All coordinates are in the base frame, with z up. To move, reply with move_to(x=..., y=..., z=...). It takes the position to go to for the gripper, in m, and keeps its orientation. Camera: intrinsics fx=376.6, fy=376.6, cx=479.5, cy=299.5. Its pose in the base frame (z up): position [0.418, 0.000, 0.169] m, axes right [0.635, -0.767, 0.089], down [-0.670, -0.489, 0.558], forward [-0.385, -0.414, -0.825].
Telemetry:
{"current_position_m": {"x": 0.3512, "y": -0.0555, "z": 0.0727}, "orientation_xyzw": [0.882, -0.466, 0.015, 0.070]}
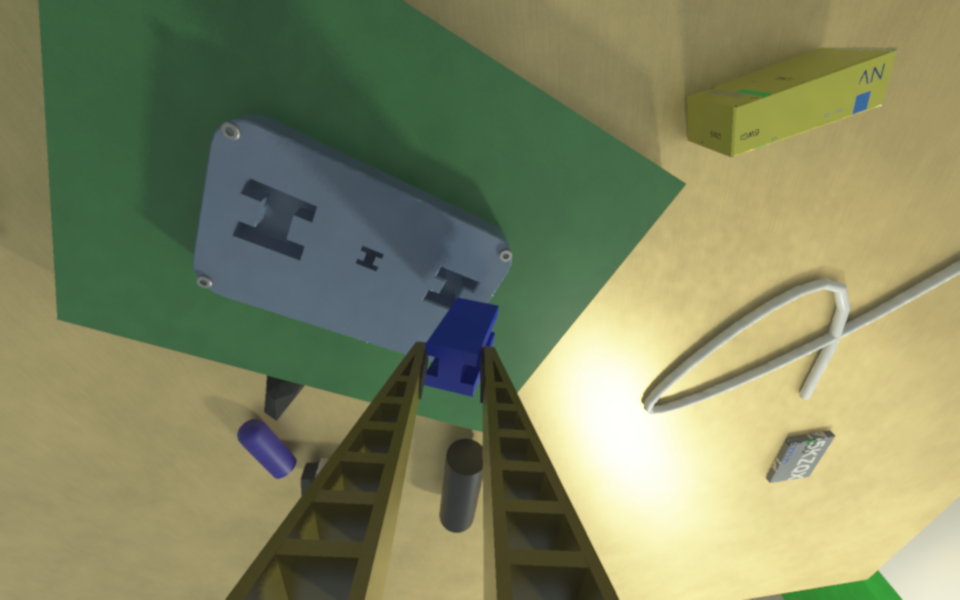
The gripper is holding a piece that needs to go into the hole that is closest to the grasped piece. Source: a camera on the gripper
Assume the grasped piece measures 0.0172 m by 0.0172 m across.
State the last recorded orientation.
[0.882, -0.466, 0.015, 0.070]

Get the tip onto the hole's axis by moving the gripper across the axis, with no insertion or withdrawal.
move_to(x=0.3500, y=-0.0440, z=0.0727)

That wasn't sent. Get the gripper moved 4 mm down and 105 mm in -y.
move_to(x=0.3512, y=-0.1605, z=0.0687)
